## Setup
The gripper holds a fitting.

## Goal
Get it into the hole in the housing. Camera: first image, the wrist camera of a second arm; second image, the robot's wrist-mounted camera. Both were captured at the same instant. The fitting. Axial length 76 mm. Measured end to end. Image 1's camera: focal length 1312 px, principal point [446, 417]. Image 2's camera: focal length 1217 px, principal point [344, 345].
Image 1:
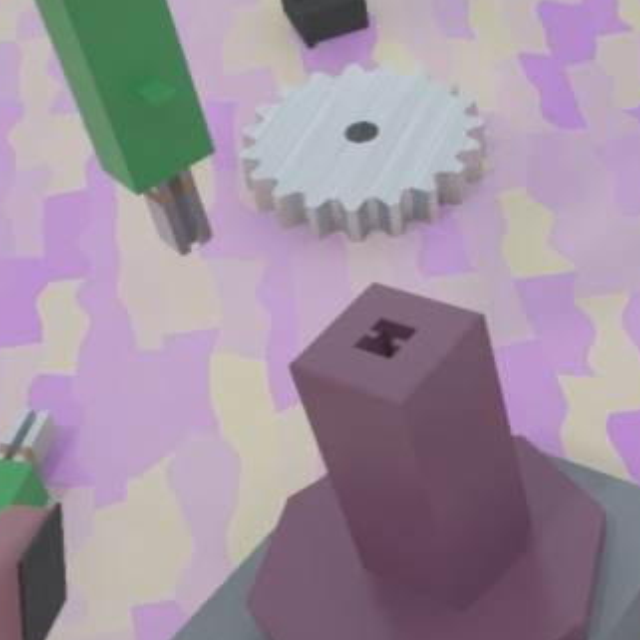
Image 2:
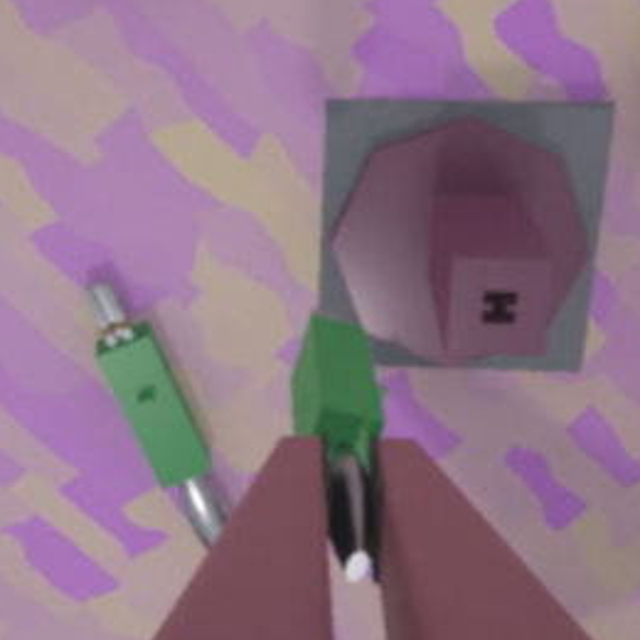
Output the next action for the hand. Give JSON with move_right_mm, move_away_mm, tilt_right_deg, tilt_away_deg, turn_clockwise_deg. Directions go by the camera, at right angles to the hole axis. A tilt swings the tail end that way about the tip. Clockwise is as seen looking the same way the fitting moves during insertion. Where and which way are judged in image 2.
{"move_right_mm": 31.0, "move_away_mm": 6.0, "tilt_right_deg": -3, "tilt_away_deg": -1, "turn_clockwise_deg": -14}

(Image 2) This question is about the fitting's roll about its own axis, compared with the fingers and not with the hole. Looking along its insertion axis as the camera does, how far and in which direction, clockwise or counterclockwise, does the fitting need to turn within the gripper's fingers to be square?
It needs to turn 14.4° counterclockwise in the fingers.
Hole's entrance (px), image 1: [385, 337]
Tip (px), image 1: [188, 242]
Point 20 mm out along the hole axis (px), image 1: [347, 209]
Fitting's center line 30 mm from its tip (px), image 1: [117, 45]
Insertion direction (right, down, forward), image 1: [0.19, 0.72, 0.67]
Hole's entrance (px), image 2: [499, 308]
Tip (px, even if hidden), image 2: [322, 323]
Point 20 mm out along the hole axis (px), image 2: [515, 351]
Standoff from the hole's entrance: 8 mm
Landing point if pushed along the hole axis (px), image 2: [323, 307]
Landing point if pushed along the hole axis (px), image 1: [206, 286]
